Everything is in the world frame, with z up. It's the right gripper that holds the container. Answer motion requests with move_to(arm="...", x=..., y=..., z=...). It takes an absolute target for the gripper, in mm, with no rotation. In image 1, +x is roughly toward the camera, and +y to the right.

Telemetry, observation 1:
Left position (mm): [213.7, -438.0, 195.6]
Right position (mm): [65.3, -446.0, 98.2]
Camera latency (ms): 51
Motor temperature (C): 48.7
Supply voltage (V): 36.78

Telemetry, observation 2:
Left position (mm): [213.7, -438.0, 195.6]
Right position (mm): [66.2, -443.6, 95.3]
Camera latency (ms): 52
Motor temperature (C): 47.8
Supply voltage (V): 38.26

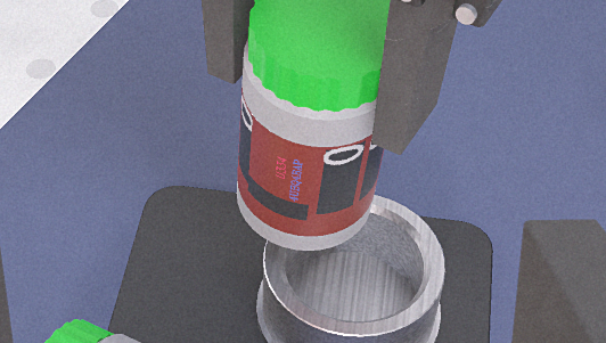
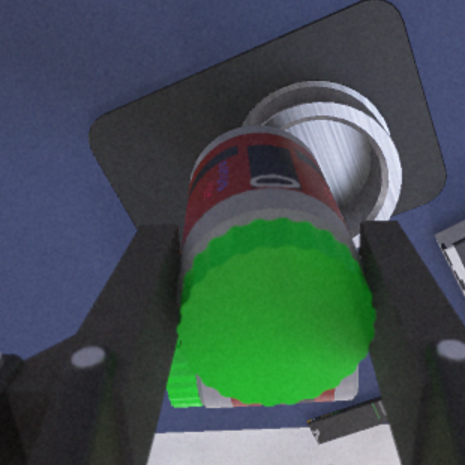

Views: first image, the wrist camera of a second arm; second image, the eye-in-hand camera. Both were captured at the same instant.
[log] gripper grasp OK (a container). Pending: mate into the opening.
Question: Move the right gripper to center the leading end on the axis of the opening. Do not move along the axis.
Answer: move_to(arm="right", x=78.1, y=-425.0, z=95.3)
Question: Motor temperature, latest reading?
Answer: 47.8 C
